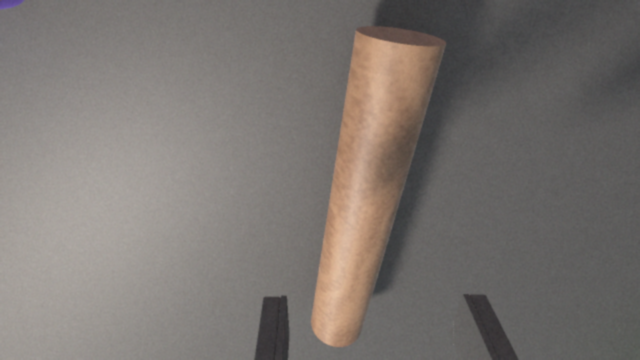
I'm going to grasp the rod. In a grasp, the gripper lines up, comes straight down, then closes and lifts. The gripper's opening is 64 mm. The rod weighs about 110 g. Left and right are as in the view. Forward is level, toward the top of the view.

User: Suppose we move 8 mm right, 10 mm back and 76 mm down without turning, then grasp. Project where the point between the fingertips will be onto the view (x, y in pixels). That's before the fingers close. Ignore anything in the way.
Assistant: (366, 210)

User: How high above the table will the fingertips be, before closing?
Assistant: 7 mm

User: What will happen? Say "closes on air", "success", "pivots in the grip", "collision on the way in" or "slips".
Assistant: success

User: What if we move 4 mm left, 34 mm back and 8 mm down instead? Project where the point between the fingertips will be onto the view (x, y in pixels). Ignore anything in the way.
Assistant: (355, 344)

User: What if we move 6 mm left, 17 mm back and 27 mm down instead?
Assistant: (348, 287)

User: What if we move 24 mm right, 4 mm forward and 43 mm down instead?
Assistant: (409, 231)
